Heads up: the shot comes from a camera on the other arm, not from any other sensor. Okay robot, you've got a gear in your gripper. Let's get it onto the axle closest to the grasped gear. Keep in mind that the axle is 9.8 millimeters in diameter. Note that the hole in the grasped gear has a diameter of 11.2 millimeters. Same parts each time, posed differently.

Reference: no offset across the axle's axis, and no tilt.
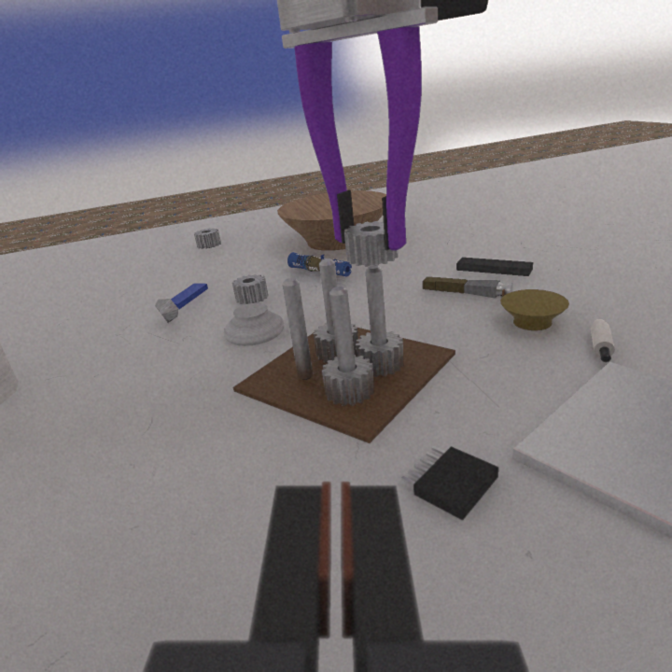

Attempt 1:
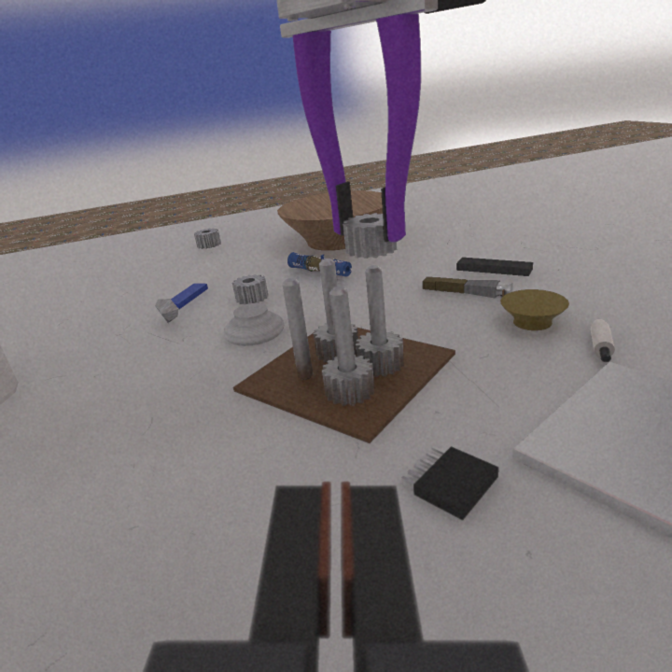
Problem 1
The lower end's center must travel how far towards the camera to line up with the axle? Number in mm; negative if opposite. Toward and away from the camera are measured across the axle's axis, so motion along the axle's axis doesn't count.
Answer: 0

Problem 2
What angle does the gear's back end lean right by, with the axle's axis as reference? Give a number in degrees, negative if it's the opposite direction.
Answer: 0

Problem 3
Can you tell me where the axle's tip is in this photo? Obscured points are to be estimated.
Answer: [373, 266]

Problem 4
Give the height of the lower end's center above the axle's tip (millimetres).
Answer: 10 mm

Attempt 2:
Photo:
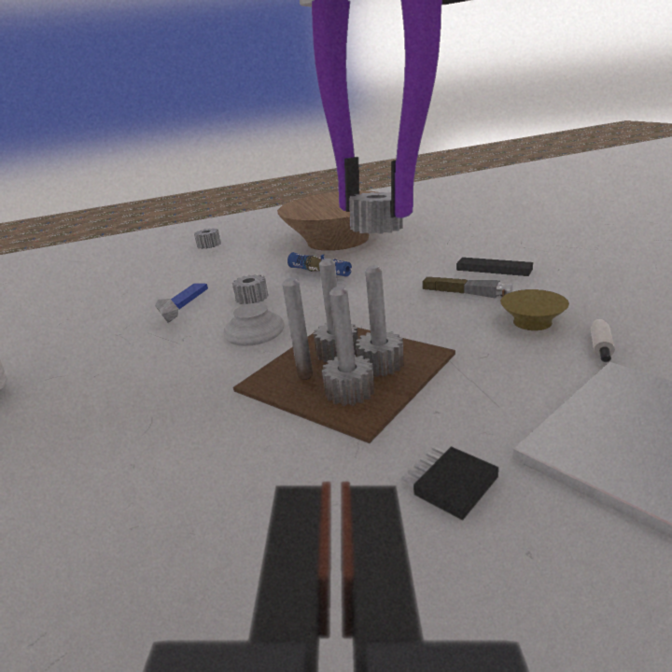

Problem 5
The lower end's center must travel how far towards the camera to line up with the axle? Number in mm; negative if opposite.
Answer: 0

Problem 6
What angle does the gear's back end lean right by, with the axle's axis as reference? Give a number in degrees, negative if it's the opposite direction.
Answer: 4

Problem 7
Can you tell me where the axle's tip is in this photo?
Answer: [373, 266]

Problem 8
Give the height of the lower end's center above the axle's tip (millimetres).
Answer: 23 mm

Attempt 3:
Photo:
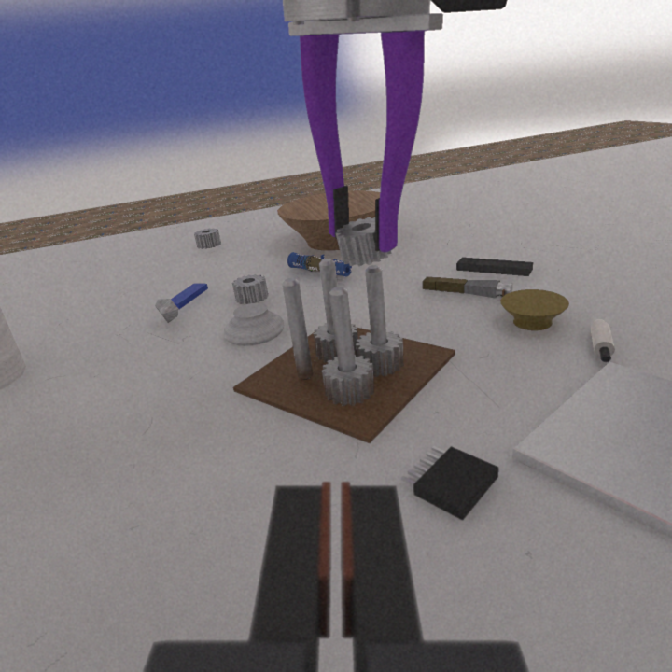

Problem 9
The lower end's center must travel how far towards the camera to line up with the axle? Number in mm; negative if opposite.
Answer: 1

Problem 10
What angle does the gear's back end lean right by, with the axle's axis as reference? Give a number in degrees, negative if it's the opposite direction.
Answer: -7

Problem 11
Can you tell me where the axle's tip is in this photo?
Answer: [373, 266]

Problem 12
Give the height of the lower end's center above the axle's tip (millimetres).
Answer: 7 mm

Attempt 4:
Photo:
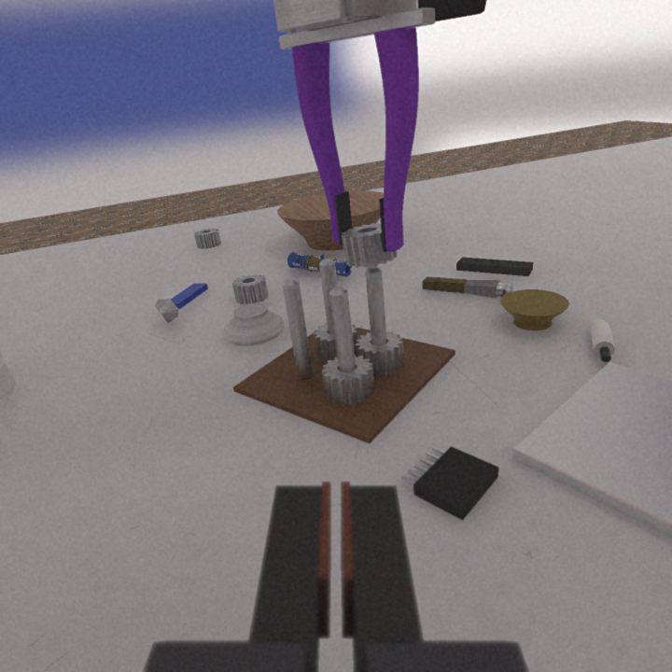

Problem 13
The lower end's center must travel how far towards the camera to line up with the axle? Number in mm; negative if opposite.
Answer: -2

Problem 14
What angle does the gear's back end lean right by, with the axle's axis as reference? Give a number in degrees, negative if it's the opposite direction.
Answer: -4

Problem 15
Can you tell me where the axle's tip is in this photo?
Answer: [373, 266]

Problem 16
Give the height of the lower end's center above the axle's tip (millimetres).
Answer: 5 mm
